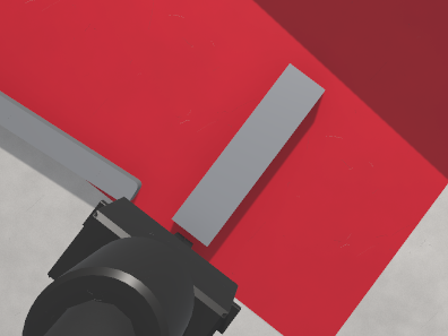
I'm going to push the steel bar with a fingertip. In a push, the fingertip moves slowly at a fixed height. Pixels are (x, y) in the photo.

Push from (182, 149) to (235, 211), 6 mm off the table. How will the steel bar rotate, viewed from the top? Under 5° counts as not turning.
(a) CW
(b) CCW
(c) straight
b
